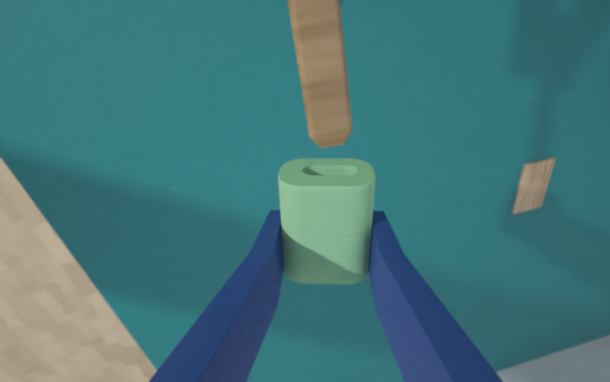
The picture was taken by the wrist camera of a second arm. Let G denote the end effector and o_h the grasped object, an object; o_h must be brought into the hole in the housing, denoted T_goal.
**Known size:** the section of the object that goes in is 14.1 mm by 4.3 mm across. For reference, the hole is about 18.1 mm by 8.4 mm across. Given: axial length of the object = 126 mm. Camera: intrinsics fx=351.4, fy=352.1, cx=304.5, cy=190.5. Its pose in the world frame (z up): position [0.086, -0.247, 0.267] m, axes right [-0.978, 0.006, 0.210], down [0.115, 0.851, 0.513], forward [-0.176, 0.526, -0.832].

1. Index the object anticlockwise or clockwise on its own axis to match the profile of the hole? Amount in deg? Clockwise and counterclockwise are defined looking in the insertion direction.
clockwise, 10°
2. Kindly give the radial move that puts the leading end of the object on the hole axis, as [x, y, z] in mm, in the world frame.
[1.8, -0.3, 3.4]
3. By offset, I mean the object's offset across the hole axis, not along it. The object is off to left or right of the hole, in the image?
Right
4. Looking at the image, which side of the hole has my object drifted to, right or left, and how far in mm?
Right, 1 mm
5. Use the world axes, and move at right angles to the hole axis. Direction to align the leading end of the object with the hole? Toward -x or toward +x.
+x
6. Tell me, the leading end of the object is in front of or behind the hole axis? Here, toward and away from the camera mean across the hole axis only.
behind
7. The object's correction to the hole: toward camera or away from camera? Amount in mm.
Toward camera, 4 mm.
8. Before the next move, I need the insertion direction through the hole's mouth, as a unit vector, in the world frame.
[0.00, 1.00, 0.09]
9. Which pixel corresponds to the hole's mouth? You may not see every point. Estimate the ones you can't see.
(330, 170)
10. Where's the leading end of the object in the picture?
(332, 144)
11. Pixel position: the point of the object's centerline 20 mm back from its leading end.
(324, 82)
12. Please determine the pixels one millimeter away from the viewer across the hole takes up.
1.2
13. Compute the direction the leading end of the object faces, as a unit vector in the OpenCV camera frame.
[0.16, 0.87, 0.46]
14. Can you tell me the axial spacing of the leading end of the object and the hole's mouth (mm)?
7 mm
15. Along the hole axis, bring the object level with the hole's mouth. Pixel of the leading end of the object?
(332, 165)
